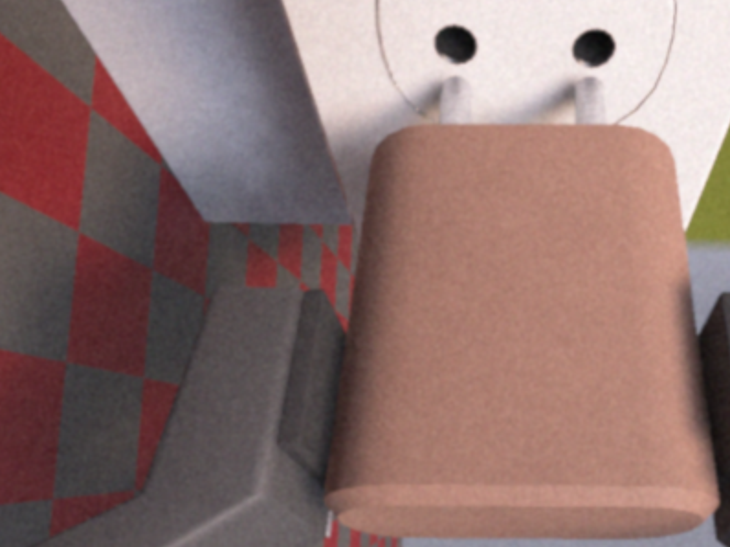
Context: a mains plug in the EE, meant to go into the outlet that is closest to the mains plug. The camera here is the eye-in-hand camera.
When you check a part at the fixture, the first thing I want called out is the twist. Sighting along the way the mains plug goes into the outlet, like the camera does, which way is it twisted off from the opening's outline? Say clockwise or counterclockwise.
counterclockwise
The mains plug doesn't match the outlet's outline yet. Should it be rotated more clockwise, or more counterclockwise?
It should be rotated more clockwise.
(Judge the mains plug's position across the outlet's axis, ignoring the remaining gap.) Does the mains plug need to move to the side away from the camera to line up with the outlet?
No
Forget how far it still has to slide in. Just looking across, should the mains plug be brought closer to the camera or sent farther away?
closer
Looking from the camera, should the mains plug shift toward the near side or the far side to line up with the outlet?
Near side
